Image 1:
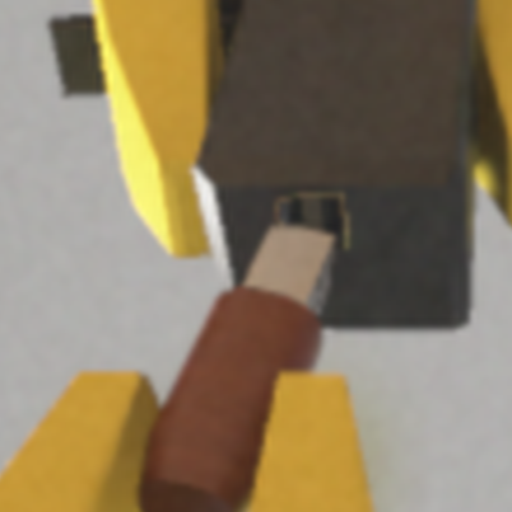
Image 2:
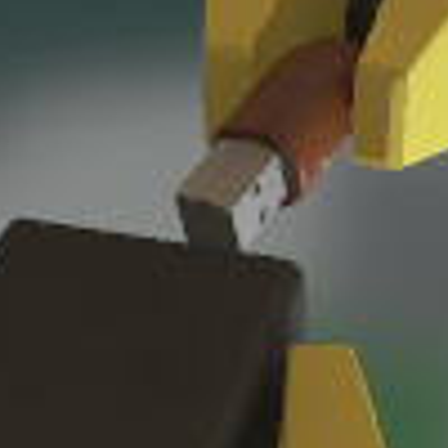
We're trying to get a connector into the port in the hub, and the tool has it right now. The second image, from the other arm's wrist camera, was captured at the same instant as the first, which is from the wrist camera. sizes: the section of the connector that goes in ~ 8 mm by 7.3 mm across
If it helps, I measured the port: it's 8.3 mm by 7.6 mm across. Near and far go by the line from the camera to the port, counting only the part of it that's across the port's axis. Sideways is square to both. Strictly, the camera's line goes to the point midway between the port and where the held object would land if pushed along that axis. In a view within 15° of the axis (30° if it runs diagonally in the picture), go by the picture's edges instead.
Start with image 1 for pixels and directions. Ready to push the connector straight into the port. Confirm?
Not yet. Swing the connector's rear end 9° to the right, pivoting on its tip. Roll it 10° anticlockwise, as seen from its rear end. Shift the connector 0.6 mm to the right and 1.9 mm away from the viewer. Then slide it straight in.
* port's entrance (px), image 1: (312, 221)
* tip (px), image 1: (301, 252)
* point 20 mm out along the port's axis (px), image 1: (289, 342)
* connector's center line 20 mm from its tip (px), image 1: (245, 379)
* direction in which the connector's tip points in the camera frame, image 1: [0.17, -0.70, 0.70]
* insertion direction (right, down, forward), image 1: [0.01, -0.72, 0.70]
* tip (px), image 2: (208, 227)
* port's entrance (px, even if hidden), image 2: (187, 285)
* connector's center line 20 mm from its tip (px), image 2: (282, 134)
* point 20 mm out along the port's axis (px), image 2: (240, 180)
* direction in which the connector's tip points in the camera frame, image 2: [-0.34, 0.62, -0.70]
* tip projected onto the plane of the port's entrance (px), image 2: (186, 270)
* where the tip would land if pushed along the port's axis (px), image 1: (309, 208)

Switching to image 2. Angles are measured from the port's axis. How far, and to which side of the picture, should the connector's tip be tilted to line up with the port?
8° to the right

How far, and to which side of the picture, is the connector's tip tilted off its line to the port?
8° to the left

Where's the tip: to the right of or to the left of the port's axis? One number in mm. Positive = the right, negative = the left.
-0.8
